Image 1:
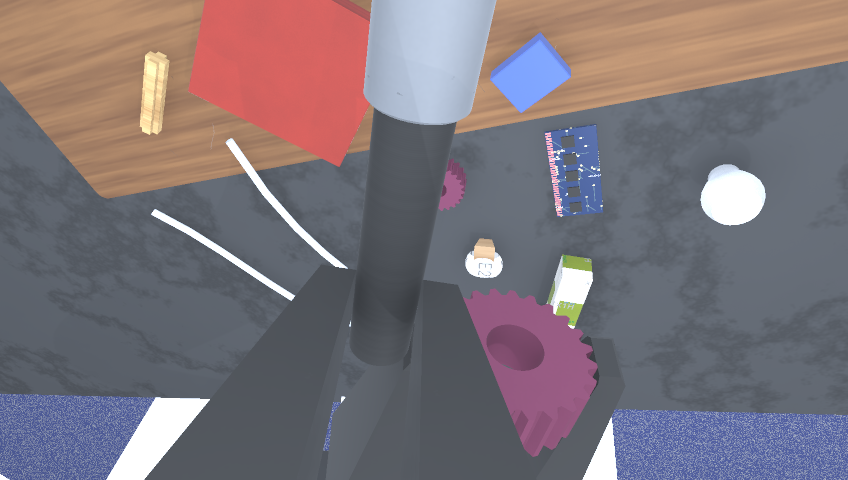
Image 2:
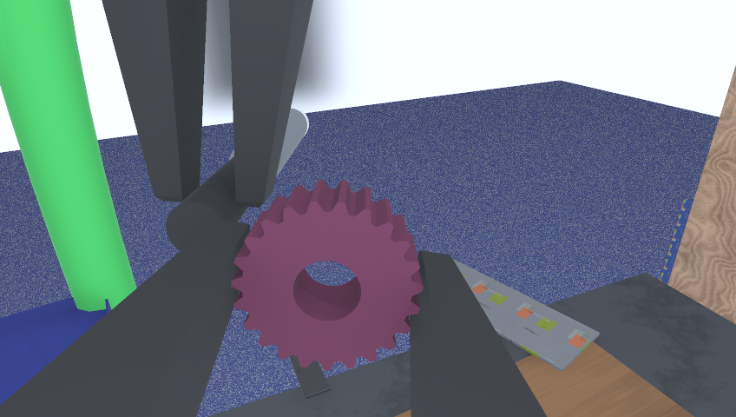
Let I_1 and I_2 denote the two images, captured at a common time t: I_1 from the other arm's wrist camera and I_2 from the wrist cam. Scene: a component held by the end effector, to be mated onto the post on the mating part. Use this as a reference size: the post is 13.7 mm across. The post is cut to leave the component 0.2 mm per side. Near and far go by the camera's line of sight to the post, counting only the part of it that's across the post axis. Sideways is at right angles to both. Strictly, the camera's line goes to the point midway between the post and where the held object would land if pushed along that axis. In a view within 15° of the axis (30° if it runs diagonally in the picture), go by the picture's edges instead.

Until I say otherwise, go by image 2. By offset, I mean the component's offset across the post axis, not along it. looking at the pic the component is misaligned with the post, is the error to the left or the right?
to the right
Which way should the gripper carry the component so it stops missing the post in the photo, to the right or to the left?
It should carry it to the left.
